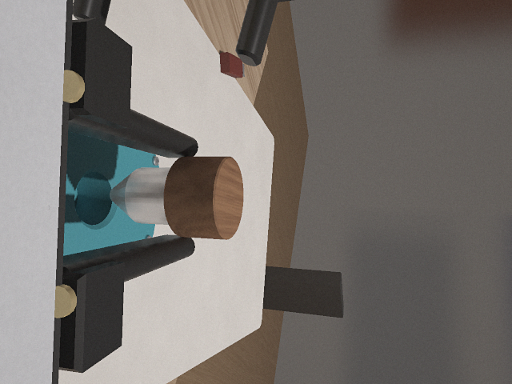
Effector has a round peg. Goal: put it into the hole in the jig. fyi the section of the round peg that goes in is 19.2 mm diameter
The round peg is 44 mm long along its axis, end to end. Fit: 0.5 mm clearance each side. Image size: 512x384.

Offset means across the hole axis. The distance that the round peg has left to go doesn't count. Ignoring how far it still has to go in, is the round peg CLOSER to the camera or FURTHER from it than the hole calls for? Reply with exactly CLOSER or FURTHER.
CLOSER
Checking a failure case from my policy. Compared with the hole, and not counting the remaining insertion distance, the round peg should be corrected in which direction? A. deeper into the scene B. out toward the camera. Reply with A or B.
A
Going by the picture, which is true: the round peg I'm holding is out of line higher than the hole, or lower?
higher
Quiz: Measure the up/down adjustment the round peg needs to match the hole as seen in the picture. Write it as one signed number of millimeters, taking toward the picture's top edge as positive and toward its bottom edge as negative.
-1.6 mm
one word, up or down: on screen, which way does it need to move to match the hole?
down
